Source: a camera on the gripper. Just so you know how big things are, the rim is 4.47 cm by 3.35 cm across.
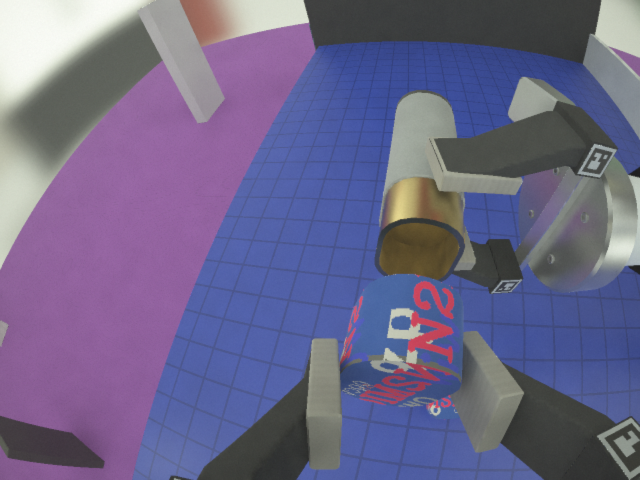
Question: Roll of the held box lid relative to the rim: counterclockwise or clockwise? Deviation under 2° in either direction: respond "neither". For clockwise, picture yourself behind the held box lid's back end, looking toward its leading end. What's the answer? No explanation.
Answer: clockwise
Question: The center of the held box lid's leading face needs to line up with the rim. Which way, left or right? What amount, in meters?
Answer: right, 0.003 m
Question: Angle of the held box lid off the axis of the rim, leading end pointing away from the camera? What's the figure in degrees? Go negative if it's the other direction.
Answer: 6
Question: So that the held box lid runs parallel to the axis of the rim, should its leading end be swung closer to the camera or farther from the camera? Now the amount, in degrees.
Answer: closer, 6°
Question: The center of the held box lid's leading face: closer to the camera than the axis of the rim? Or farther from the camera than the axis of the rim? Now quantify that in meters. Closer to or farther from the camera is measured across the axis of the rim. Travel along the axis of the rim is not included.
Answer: farther, 0.006 m
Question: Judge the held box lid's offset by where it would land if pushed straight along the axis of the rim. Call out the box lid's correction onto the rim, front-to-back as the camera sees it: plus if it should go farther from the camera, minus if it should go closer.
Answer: -6 mm
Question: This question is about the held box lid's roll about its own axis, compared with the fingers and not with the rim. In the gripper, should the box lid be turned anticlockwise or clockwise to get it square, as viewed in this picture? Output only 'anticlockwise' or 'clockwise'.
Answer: anticlockwise
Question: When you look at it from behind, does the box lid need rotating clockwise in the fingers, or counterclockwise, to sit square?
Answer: counterclockwise
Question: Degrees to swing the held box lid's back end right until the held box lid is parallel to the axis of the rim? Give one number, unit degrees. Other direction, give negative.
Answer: -1
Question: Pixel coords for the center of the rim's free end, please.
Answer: (417, 256)
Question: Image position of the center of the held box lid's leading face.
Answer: (404, 313)
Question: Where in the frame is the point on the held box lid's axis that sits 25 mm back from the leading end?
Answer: (395, 376)
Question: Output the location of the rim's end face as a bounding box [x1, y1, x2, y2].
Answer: [374, 217, 464, 285]
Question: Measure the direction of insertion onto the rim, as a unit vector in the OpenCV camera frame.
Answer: [0.25, -0.79, 0.56]
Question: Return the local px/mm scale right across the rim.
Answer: 2.5
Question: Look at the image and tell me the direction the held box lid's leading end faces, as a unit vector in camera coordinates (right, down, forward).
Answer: [0.26, -0.72, 0.64]
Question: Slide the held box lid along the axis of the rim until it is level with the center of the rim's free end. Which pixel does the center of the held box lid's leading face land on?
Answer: (410, 265)
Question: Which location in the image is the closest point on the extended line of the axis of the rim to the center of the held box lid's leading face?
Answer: (412, 306)
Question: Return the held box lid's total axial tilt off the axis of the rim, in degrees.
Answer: 6°
